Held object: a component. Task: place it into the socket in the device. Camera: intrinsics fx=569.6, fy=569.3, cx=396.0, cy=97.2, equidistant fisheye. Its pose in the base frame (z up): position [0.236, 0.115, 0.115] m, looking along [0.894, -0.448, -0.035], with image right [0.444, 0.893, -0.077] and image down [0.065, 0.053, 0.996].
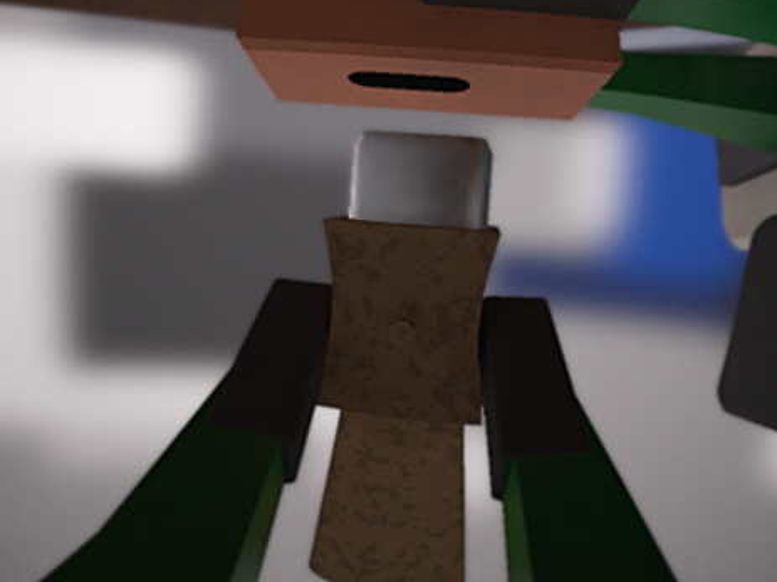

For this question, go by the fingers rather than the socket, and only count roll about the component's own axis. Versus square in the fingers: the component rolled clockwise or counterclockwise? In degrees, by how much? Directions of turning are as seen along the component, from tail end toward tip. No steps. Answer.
counterclockwise, 6 degrees
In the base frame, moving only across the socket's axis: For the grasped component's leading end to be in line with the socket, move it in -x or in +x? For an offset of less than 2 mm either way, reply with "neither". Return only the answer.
+x
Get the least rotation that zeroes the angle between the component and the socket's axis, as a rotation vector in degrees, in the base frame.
[-4, -9, 0]
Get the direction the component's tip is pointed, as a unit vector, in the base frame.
[0.11, -0.05, -0.99]
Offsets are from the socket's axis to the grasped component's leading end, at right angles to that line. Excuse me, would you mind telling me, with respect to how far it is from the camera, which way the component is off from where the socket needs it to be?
Too near the camera
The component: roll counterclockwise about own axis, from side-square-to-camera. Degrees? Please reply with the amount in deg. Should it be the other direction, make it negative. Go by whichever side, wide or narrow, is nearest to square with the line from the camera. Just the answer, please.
6
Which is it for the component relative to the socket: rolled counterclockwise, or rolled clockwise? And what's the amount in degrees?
counterclockwise, 6 degrees
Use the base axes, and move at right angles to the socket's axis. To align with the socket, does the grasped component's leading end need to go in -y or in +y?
-y
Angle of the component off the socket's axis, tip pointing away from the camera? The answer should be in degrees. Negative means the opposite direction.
-10
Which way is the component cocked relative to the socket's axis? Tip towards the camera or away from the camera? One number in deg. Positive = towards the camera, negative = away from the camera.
10
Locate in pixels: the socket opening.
x=408, y=82
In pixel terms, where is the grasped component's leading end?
x=424, y=135
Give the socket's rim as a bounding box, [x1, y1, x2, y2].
[347, 71, 470, 92]
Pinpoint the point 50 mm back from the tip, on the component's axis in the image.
x=393, y=496
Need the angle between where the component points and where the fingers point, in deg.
68 degrees
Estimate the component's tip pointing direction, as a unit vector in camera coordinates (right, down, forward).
[0.08, -0.98, 0.16]
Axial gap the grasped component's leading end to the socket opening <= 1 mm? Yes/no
no
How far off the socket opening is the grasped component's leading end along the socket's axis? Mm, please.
9.9 mm
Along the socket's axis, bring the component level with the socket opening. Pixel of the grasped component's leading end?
x=429, y=63
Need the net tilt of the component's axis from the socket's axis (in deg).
10 degrees
